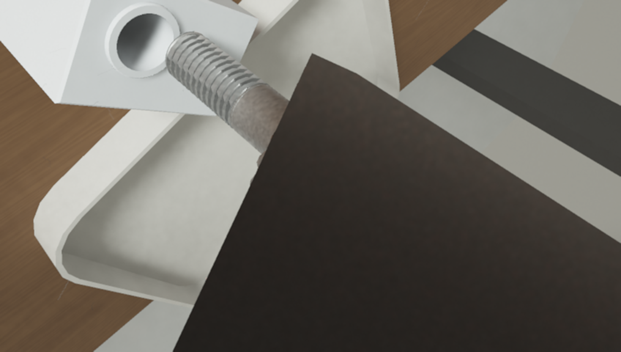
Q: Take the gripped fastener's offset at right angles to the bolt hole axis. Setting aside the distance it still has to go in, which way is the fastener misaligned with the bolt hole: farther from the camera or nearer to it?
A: Farther
